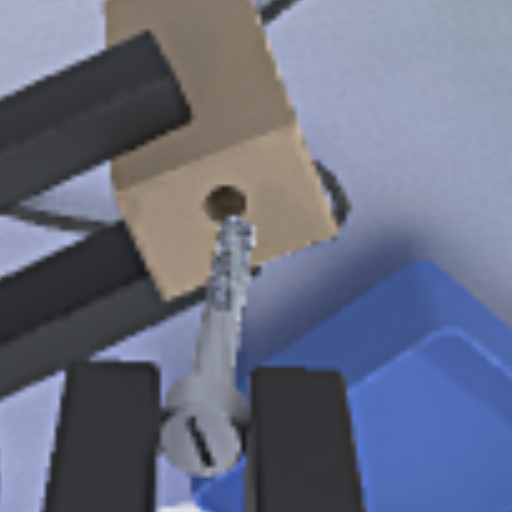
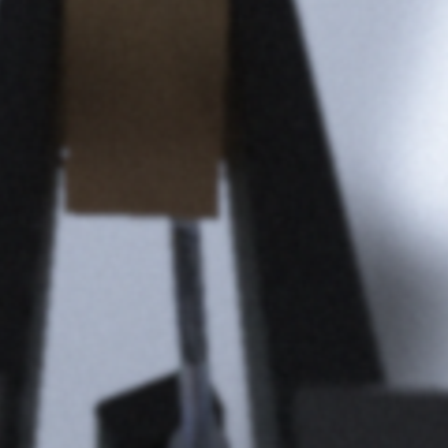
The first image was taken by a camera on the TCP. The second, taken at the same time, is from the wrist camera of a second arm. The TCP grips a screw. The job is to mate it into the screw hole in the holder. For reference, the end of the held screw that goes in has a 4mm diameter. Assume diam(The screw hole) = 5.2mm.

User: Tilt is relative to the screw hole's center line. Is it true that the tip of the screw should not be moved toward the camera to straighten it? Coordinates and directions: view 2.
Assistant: No
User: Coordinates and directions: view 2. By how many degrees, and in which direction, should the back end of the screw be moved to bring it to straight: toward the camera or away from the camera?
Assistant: 11°, away from the camera
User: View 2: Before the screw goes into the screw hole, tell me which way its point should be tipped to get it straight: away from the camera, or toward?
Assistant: Toward
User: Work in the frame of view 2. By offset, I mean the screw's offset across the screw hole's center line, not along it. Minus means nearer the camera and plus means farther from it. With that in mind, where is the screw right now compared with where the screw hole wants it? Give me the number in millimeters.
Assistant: +1.5 mm
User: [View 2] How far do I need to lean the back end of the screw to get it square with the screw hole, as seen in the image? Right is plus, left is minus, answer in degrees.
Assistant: -6°
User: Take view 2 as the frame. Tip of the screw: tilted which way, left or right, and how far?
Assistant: 6° to the left
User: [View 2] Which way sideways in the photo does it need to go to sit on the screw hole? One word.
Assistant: left
